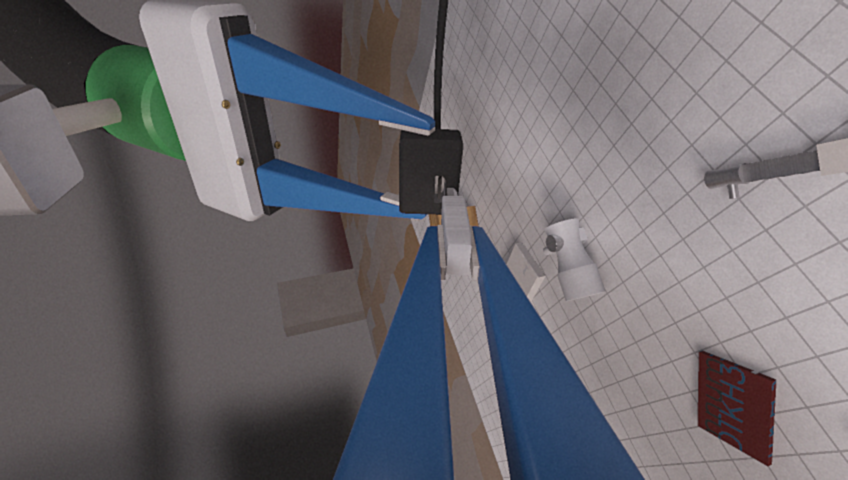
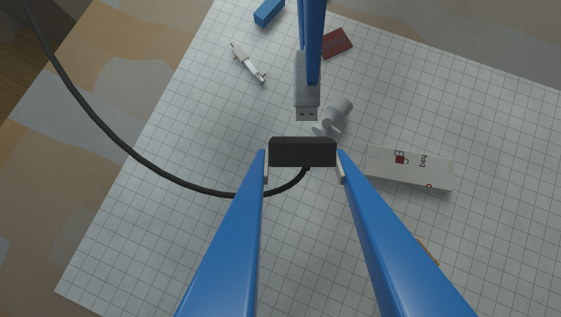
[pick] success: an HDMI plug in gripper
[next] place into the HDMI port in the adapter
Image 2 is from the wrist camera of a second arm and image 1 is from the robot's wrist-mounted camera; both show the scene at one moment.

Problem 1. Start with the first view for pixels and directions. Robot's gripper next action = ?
Move the HDMI plug 4.7 mm left and 0.9 mm to the near side. Then slide it straight in.
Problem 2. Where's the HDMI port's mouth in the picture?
(440, 189)
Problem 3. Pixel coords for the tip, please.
(451, 201)
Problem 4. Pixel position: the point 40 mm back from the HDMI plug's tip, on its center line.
(457, 254)
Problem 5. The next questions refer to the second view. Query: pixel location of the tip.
(306, 120)
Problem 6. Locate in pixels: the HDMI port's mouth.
(306, 137)
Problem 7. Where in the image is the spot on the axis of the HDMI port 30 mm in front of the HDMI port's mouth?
(307, 89)
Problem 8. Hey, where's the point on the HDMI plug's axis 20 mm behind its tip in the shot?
(306, 89)
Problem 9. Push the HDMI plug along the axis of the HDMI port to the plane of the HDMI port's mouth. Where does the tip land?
(305, 136)
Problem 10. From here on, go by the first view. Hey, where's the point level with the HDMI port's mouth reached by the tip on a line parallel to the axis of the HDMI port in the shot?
(449, 190)
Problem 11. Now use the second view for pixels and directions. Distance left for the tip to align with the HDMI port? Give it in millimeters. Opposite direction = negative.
-0.4
